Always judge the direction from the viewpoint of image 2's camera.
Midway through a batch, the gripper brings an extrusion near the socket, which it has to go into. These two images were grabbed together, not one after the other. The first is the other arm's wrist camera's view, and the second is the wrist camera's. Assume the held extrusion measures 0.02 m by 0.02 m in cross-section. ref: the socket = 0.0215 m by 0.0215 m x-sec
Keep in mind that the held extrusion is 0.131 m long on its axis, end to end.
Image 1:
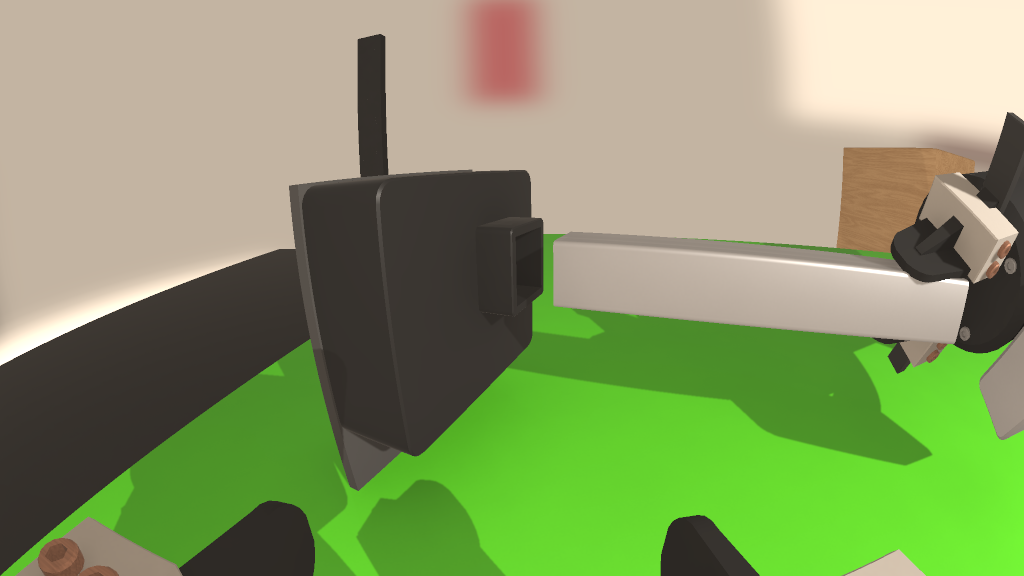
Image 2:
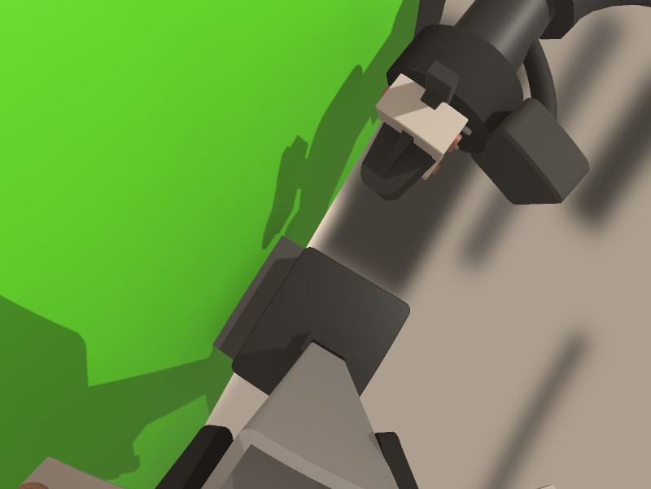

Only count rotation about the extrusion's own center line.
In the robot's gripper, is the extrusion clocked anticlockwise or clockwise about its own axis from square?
Clockwise
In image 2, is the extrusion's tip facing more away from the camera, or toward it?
Away
